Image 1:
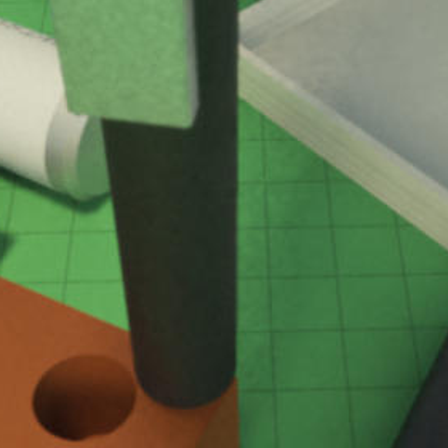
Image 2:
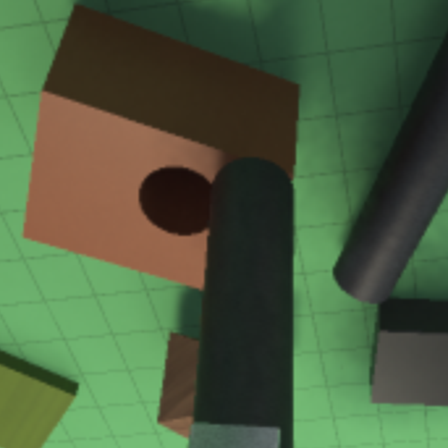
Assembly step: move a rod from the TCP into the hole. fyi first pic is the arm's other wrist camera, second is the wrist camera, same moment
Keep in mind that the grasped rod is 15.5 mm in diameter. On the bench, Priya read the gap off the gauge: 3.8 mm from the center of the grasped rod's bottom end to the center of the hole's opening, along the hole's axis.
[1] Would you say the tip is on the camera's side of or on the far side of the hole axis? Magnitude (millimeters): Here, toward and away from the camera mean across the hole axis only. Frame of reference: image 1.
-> 0.2 mm to the far side
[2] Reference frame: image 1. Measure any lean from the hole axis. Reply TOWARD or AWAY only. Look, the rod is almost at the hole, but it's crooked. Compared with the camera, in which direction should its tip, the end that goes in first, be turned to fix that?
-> TOWARD
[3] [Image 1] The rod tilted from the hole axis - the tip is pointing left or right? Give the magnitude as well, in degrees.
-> 0.3° left
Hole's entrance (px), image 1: x=84, y=396
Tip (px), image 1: x=185, y=363
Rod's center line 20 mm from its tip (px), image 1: x=180, y=286
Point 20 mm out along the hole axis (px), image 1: x=67, y=314
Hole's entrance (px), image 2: x=179, y=202
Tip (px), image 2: x=253, y=192
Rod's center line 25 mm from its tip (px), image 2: x=248, y=288
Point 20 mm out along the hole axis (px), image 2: x=167, y=268
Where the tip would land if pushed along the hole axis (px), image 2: x=254, y=180
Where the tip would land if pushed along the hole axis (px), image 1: x=186, y=378
